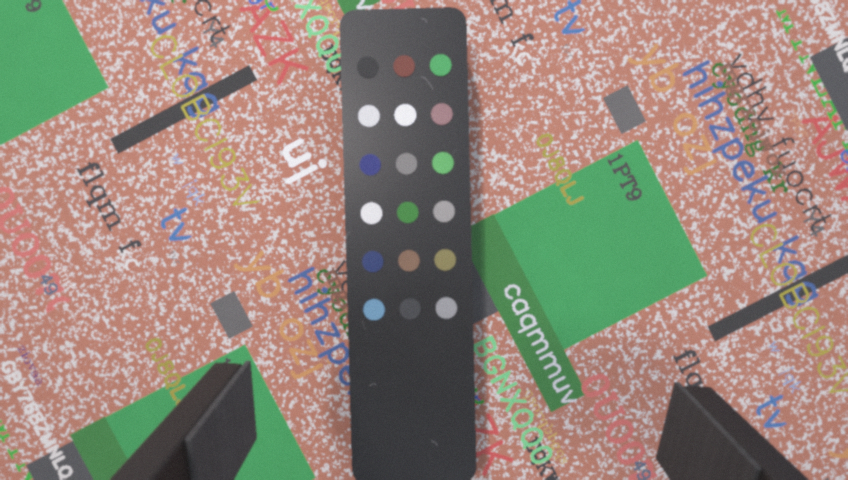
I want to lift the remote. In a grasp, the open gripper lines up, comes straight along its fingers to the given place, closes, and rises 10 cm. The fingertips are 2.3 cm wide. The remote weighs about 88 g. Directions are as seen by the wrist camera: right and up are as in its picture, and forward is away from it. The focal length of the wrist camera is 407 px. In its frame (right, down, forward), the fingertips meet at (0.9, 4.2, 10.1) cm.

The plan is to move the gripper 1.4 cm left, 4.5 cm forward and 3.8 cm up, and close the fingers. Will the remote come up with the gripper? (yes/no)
yes

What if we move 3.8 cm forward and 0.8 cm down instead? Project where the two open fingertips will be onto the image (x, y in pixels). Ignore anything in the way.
(300, 380) and (598, 395)

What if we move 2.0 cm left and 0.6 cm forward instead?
(188, 391) and (574, 410)

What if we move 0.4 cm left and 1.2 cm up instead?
(237, 353) and (646, 373)
